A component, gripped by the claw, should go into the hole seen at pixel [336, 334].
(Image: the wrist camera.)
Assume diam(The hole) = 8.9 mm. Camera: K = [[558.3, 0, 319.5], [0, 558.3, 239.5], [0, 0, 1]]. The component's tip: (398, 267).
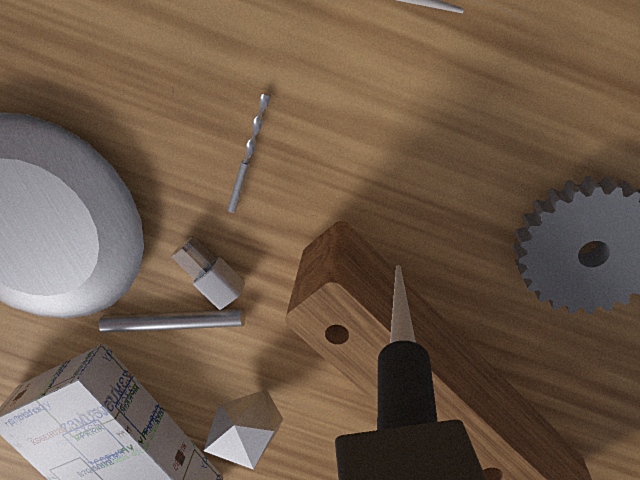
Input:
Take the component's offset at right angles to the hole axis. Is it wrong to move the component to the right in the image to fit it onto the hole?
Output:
Yes

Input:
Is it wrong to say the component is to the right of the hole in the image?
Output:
No

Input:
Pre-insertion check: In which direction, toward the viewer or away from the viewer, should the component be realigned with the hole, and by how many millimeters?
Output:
Away from the viewer, 29 mm

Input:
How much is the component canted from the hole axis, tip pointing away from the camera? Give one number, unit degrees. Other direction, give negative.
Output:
0.0
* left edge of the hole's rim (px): (324, 333)
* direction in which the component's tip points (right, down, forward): [0.10, -0.45, 0.89]

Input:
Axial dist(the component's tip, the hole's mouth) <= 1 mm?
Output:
yes
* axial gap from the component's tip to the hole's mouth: 0 mm
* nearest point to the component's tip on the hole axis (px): (336, 334)
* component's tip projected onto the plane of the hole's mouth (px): (398, 266)
